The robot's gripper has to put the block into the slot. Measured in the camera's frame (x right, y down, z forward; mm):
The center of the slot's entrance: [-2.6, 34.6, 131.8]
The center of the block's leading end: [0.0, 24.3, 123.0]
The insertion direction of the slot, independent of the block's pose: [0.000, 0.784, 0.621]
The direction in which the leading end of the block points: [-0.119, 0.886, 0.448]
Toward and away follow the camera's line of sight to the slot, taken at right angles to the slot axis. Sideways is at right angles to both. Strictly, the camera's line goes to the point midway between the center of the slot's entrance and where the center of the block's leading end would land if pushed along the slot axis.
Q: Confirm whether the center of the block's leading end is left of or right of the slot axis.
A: right

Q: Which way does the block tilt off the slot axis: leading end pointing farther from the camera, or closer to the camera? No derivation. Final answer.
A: closer

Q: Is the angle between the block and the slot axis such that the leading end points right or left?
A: left

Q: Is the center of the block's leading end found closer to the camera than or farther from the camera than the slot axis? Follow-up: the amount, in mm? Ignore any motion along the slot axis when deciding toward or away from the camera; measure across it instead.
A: 0.6 mm closer
